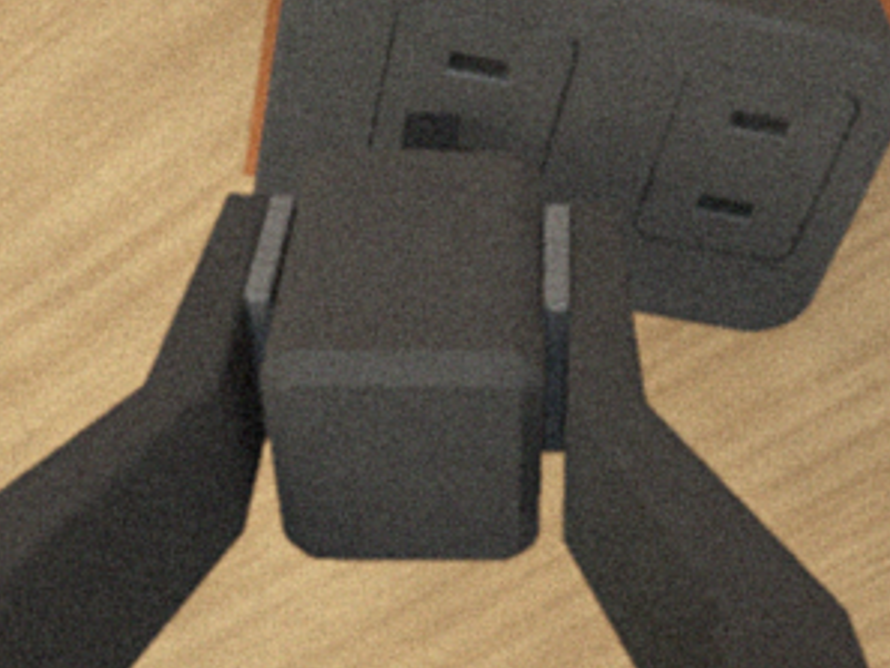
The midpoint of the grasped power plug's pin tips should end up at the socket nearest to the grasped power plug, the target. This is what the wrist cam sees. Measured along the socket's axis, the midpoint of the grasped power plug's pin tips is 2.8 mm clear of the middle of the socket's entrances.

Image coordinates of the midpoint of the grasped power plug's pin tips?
[434, 160]
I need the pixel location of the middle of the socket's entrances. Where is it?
[467, 113]
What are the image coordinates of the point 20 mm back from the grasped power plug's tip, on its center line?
[424, 269]
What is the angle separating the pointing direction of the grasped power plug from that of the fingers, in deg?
3
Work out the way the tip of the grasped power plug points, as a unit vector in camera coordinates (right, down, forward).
[0.00, -0.59, 0.81]
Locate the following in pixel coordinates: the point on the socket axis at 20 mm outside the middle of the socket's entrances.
[461, 217]
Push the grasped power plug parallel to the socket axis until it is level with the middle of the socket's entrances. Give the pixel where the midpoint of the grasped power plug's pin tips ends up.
[435, 146]
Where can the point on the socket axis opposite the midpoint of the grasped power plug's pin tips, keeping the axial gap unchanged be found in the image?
[467, 126]
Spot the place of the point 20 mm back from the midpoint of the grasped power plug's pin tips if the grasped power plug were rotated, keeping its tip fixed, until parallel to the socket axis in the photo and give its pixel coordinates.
[424, 269]
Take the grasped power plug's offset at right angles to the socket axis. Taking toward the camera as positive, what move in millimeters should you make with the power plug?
5.2 mm
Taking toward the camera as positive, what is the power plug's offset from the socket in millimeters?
-5.2 mm
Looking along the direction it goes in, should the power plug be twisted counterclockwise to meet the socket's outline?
No.
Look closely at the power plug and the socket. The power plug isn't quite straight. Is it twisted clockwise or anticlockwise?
anticlockwise
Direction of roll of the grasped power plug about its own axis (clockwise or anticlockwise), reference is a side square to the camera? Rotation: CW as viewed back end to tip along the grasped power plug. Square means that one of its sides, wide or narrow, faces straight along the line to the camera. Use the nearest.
anticlockwise
